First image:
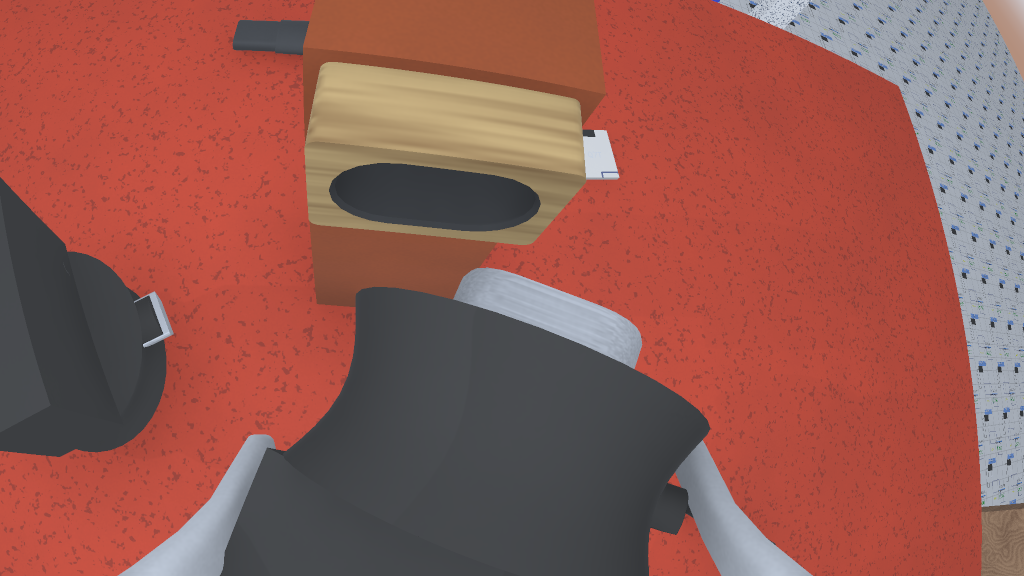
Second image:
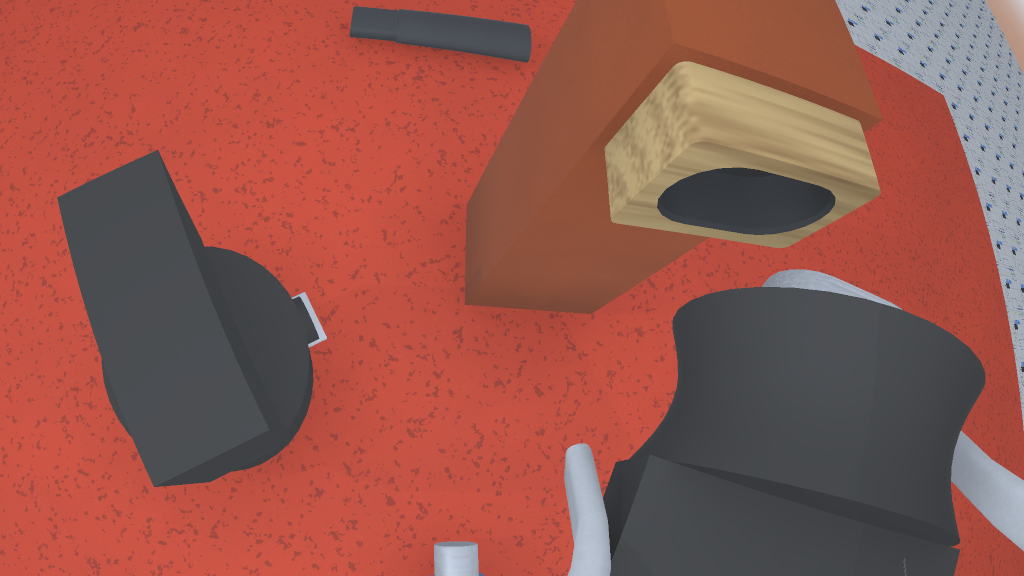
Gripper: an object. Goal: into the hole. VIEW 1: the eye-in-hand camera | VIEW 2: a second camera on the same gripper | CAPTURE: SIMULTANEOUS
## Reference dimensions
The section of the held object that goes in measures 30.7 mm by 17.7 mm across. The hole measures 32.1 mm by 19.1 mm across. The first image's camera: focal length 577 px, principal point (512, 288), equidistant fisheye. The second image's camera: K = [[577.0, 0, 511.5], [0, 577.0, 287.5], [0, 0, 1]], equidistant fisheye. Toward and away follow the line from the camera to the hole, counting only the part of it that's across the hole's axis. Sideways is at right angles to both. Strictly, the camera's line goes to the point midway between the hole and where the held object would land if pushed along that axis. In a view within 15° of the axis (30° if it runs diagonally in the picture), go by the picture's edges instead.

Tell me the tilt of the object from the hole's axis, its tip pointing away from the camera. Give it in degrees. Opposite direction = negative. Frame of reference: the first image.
1
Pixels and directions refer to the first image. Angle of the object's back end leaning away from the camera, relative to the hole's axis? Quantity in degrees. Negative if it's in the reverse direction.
-1
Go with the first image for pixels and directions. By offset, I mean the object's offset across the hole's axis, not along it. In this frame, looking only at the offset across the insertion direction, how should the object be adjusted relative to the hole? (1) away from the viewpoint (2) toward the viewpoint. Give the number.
2
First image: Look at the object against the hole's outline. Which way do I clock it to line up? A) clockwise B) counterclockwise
A
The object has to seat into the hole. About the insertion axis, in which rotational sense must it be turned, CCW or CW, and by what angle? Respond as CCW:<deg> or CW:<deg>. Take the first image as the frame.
CW:16
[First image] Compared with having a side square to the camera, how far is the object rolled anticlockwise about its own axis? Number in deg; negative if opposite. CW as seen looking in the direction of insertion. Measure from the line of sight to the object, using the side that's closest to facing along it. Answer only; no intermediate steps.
1
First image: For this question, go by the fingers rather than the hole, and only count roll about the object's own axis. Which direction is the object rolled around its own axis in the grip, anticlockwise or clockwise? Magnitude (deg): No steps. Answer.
0°
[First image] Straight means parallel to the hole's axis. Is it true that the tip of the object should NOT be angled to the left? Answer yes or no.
no
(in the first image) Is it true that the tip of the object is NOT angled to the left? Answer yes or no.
yes
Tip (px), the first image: (553, 307)
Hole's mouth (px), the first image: (435, 200)
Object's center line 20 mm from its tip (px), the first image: (508, 424)
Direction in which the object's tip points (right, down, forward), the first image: [0.36, -0.88, 0.32]
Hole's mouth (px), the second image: (750, 205)
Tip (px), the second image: (838, 305)
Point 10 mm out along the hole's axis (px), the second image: (760, 261)
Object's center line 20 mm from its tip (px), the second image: (818, 411)
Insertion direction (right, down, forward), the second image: [-0.01, -0.95, 0.31]
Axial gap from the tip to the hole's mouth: 15.5 mm
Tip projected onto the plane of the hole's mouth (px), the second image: (823, 226)
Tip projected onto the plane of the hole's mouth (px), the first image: (550, 219)
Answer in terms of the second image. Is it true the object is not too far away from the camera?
No
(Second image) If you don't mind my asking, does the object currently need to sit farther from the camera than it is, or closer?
closer
